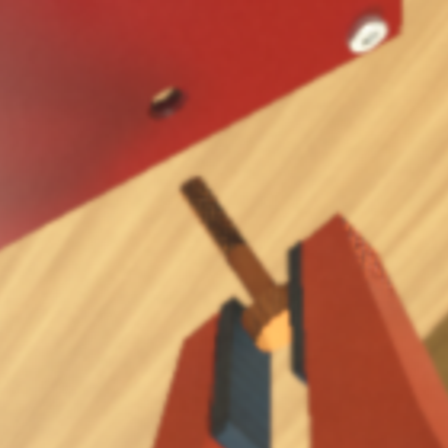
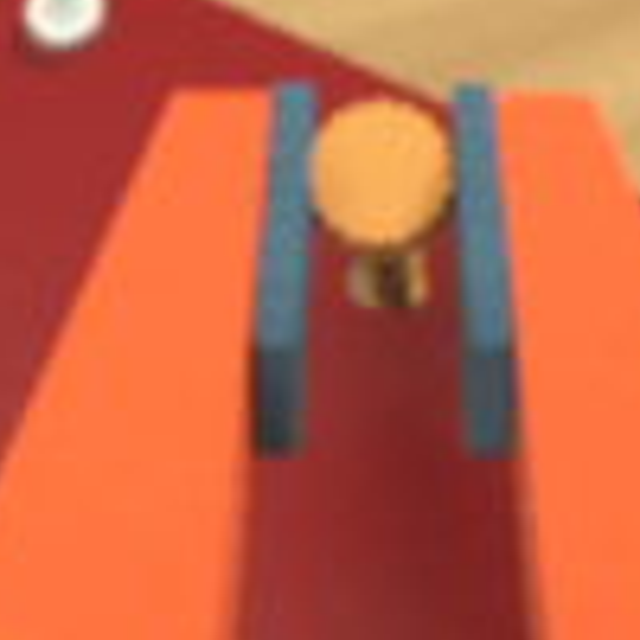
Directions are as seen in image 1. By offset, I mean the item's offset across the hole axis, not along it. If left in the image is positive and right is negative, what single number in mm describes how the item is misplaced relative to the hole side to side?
+2.7 mm
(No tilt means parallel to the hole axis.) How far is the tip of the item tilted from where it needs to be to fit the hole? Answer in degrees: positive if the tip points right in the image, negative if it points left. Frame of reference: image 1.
-2°
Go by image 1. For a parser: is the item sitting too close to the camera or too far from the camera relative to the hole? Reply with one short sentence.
It is too close to the camera.
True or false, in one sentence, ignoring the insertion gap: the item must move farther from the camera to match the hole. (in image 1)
True, it must move farther from the camera.
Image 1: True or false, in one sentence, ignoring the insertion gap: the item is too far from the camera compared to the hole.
False, it is not too far from the camera.
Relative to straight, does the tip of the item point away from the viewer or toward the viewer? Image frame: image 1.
away
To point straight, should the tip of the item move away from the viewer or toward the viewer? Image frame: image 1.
toward
